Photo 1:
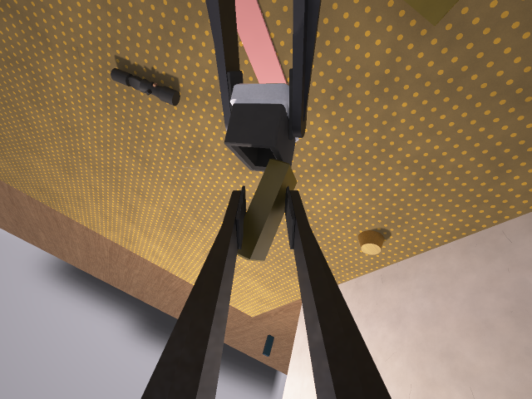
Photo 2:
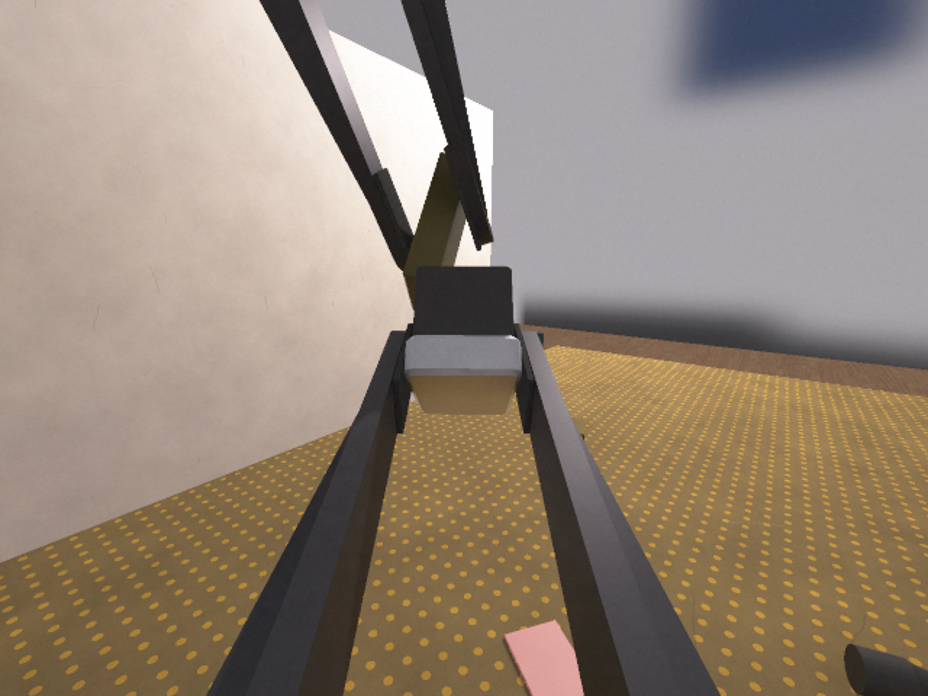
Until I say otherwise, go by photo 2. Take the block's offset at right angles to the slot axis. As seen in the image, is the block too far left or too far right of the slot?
Too far left
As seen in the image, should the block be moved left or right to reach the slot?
Right
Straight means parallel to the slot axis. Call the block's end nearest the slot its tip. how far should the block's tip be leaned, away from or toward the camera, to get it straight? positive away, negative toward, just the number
-3°
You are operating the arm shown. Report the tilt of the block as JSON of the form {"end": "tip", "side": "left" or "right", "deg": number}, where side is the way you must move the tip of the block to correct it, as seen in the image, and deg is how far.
{"end": "tip", "side": "right", "deg": 12}
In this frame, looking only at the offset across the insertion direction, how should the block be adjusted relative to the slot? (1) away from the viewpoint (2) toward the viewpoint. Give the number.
2
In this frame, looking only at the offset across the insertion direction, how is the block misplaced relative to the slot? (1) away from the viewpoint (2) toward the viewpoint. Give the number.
1
